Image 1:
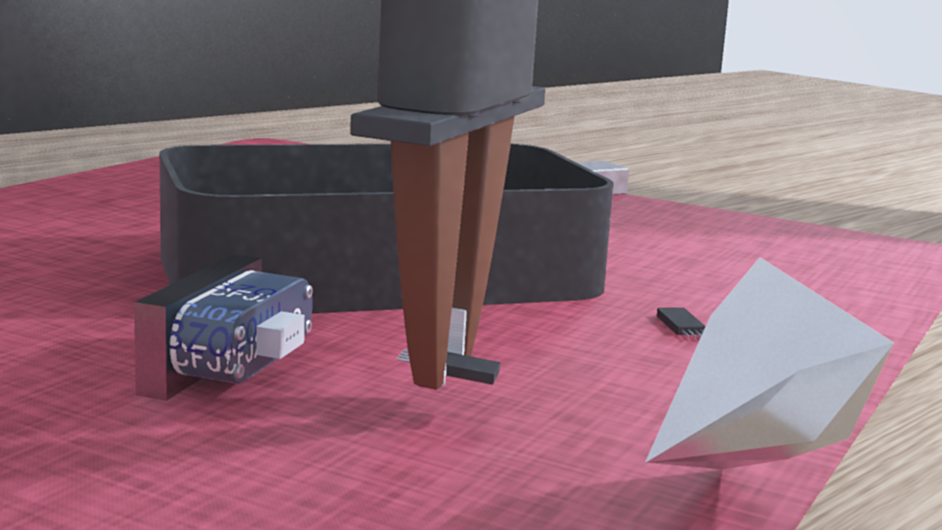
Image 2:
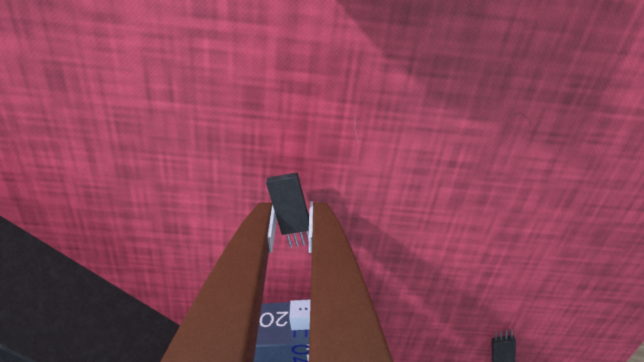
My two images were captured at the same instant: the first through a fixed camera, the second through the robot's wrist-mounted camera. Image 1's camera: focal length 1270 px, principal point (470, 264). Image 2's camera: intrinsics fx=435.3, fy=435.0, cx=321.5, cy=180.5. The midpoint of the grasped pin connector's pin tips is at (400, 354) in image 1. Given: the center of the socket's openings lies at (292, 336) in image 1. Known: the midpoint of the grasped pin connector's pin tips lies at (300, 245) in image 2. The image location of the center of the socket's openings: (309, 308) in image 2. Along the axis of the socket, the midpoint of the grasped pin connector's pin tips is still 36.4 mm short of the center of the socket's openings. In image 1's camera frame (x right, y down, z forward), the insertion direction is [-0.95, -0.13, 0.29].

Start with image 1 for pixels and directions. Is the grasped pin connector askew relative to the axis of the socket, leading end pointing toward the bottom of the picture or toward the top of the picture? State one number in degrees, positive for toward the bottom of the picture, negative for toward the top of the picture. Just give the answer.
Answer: -2
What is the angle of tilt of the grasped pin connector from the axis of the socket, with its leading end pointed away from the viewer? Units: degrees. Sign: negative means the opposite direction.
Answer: -8
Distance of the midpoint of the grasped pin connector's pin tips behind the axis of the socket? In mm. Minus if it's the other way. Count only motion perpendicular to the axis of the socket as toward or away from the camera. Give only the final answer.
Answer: +0.1
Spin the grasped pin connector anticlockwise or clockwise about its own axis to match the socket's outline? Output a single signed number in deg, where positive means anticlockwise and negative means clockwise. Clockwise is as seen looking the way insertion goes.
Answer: 0
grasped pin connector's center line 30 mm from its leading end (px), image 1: (495, 373)
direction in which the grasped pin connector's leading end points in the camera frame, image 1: [-0.97, -0.18, 0.15]
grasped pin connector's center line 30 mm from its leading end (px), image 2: (282, 178)
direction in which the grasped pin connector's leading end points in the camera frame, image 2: [0.19, 0.85, 0.48]
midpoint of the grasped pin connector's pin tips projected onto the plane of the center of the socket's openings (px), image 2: (309, 307)
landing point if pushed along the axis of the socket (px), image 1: (292, 337)
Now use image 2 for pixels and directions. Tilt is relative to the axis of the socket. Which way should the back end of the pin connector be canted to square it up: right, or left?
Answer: It should be canted right.
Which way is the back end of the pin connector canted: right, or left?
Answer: It's canted left.
